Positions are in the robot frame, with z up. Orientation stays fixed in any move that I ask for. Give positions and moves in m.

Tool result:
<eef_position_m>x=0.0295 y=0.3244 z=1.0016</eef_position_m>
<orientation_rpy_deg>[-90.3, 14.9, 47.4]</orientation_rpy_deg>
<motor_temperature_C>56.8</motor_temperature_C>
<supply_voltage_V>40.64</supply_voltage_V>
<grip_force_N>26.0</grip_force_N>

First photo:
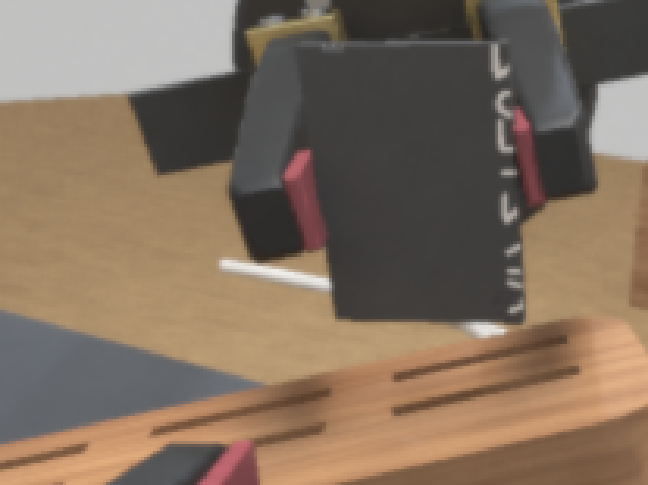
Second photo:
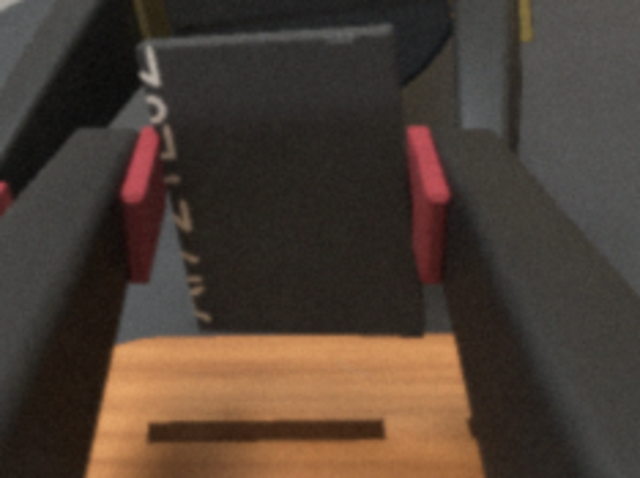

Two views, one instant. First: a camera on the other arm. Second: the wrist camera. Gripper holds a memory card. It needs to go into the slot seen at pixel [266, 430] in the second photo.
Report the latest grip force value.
26.0 N
